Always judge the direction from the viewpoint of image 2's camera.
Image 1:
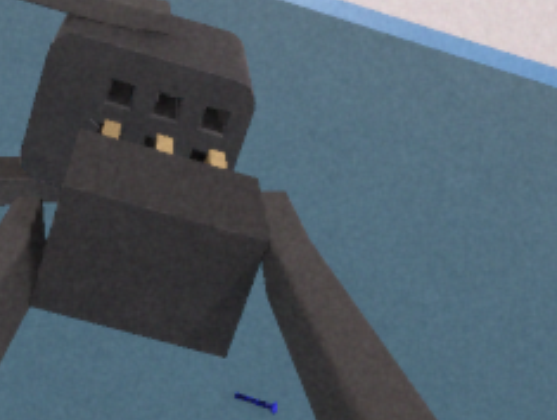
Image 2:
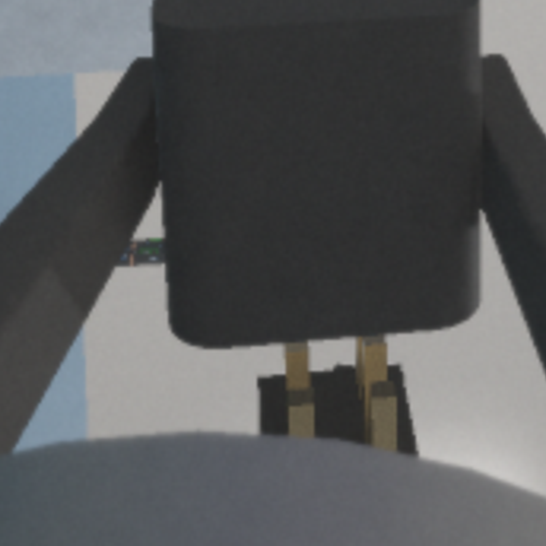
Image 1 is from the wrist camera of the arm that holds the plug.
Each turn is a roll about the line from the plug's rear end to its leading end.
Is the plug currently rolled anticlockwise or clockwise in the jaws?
anticlockwise
